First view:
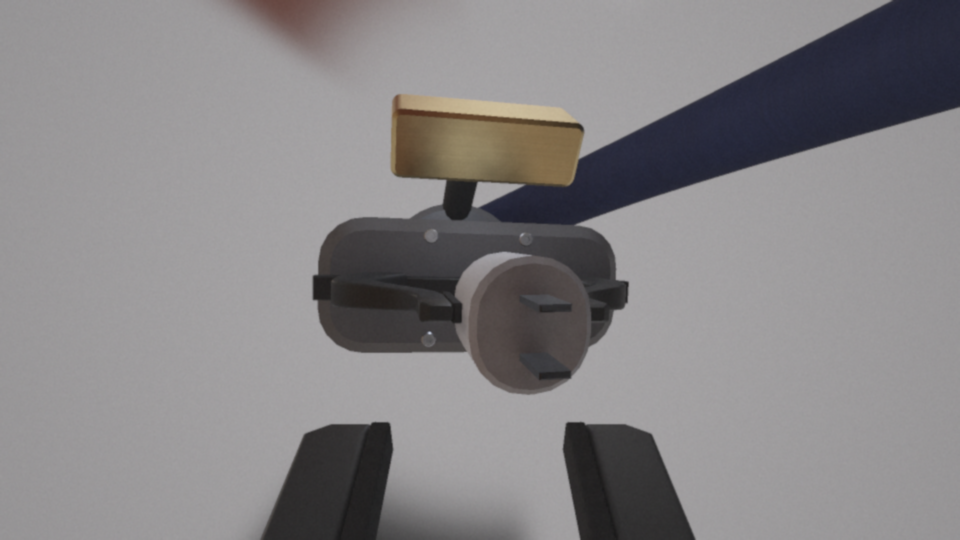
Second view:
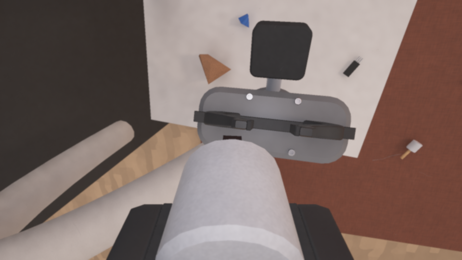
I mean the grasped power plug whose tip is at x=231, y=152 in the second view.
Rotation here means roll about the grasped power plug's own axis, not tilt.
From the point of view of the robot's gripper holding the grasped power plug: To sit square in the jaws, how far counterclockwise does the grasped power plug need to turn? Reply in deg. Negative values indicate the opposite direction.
2
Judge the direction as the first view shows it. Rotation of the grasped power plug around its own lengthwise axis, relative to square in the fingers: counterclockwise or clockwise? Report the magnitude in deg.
2° counterclockwise
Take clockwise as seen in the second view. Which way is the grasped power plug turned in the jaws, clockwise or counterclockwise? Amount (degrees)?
2° clockwise
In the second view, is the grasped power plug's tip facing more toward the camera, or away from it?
away
